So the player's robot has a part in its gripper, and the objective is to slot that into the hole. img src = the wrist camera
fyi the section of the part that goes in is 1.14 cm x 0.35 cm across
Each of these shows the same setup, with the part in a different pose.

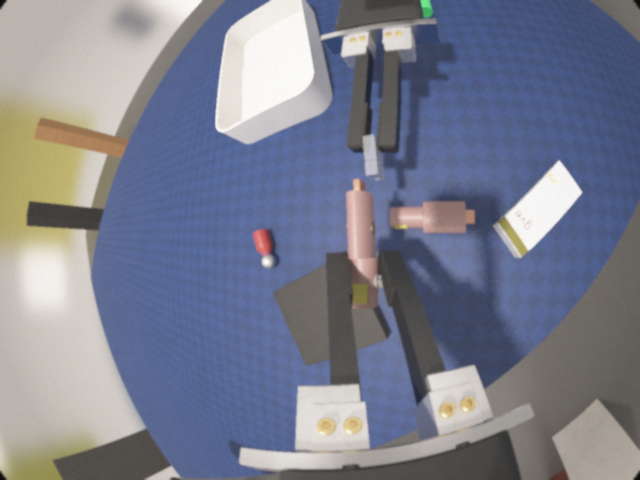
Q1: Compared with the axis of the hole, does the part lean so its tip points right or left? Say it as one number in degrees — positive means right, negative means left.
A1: 0.3

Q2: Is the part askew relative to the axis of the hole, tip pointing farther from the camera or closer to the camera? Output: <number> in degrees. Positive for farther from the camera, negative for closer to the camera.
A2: -1.4

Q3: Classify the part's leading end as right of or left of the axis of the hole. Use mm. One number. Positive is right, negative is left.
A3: -10.0

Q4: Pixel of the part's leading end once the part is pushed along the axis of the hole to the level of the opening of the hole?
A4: (359, 174)

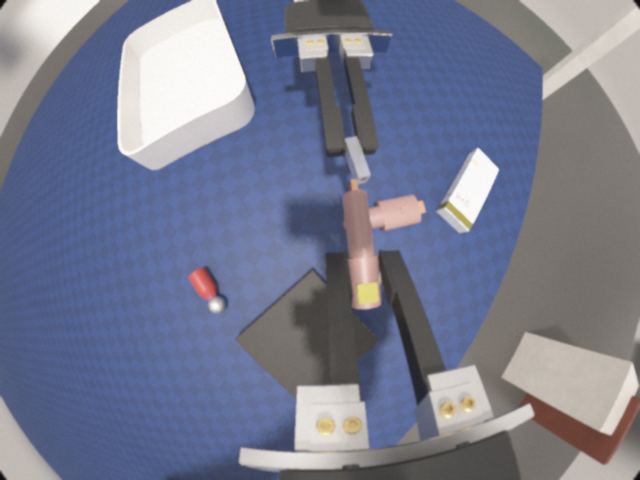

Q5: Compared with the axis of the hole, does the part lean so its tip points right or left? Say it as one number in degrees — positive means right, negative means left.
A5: 9.7

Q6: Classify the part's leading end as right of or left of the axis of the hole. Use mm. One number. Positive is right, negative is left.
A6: -6.3

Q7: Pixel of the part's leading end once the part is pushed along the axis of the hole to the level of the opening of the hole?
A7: (352, 181)

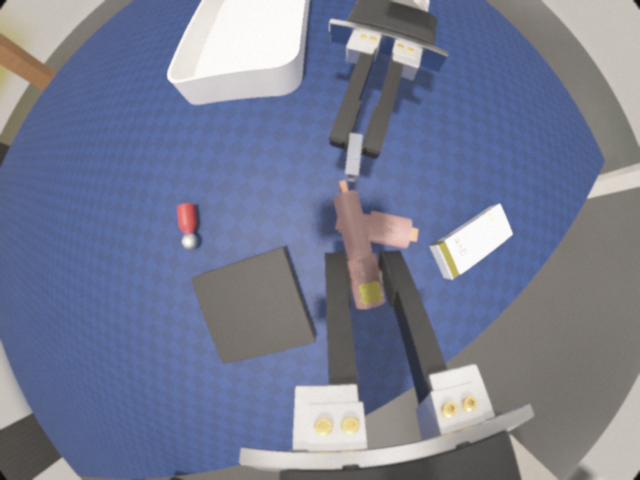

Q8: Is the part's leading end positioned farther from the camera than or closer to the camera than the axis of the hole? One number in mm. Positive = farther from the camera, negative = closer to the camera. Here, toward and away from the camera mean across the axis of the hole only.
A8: -2.3

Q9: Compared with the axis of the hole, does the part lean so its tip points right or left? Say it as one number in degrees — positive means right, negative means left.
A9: -21.3

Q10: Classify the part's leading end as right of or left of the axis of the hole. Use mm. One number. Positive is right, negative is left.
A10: -5.2

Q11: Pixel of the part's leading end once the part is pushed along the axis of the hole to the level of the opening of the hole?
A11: (342, 175)

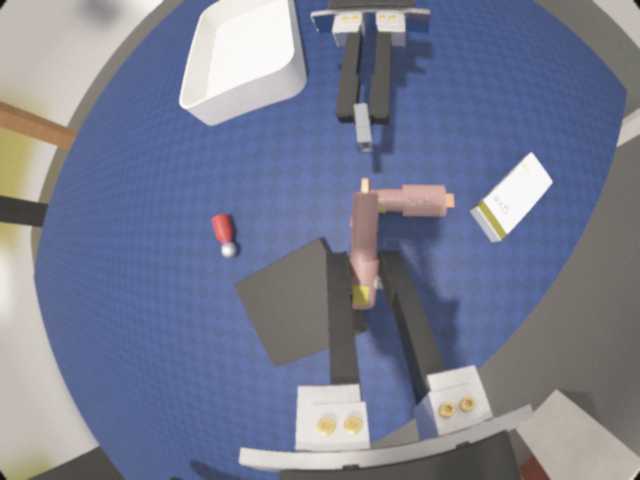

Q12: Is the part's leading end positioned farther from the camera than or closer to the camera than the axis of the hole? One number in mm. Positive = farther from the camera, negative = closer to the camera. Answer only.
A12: -0.8

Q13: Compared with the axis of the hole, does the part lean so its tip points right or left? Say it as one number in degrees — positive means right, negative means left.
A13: 5.3

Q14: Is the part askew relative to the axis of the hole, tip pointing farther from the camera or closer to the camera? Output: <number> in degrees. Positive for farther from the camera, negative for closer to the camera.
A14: -9.4

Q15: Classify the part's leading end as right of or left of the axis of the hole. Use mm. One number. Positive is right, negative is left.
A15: -1.2

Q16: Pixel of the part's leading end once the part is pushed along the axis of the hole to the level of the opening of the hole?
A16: (363, 146)

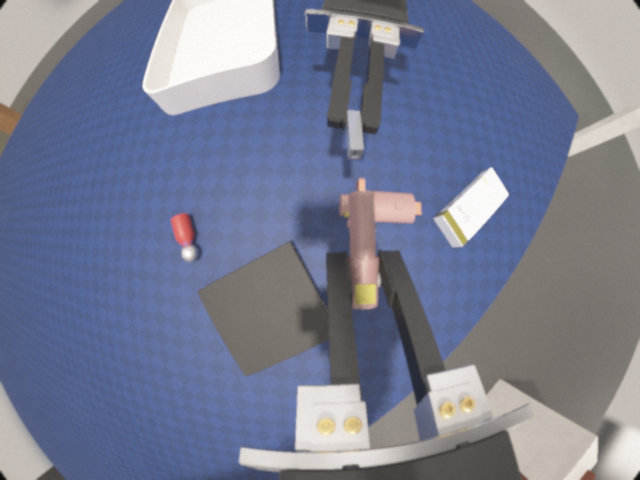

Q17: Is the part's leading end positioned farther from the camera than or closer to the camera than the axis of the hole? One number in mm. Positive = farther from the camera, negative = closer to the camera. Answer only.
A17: 1.0

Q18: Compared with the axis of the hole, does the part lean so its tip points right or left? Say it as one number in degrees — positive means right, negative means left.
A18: 0.8

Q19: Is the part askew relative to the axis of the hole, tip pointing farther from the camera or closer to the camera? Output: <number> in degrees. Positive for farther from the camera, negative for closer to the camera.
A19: -3.8

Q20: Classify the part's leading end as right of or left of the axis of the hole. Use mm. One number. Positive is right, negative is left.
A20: 1.7

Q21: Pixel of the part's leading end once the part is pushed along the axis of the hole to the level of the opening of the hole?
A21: (358, 154)

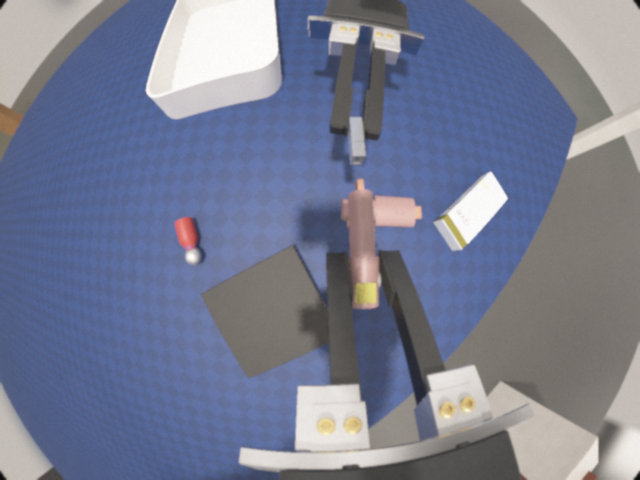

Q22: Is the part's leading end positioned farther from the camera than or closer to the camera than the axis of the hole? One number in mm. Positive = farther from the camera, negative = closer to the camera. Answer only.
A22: 0.0

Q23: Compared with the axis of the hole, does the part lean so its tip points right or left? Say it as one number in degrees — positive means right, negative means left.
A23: 0.0

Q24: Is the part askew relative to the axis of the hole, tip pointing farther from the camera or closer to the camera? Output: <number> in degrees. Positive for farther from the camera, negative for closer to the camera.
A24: 0.0

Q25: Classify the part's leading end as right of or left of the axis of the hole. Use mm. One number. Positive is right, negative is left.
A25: 0.0

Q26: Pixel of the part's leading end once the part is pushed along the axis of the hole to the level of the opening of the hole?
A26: (357, 160)

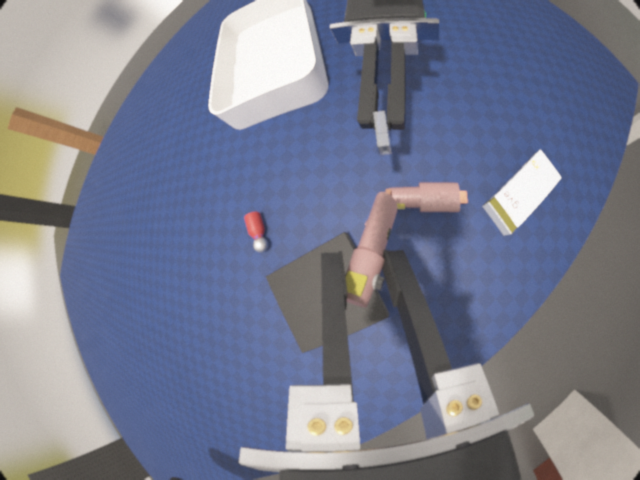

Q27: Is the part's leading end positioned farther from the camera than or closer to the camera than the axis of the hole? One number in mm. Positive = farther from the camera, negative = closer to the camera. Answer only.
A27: 2.4

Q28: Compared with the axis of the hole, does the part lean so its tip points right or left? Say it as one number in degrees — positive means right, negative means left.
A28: 18.5

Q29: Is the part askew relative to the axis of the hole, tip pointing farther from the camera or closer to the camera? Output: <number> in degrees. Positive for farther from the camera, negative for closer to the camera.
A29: 21.6

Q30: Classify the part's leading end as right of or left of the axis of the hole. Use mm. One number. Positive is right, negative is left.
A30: 0.5

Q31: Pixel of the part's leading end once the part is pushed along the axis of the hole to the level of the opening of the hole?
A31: (385, 151)

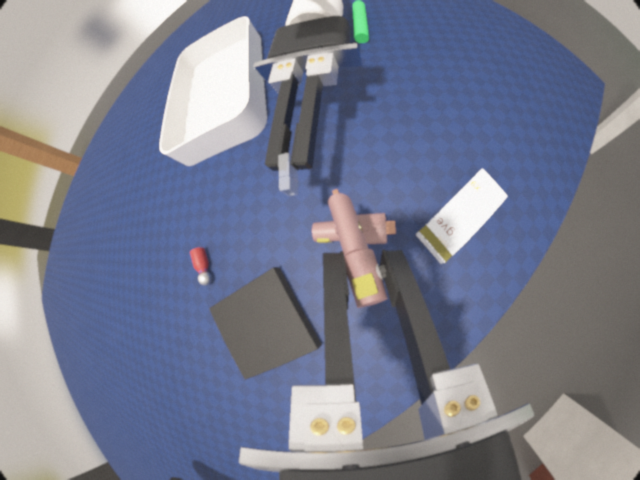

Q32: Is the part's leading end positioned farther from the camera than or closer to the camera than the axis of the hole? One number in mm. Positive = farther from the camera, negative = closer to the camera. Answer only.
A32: -7.0

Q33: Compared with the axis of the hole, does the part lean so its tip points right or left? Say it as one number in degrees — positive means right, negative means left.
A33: -9.7

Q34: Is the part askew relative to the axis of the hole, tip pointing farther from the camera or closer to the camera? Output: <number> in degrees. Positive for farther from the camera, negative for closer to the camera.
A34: 16.4

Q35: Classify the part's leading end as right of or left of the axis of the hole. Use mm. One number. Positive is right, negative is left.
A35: 32.4

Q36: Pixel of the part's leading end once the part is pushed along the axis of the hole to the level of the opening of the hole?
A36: (336, 186)
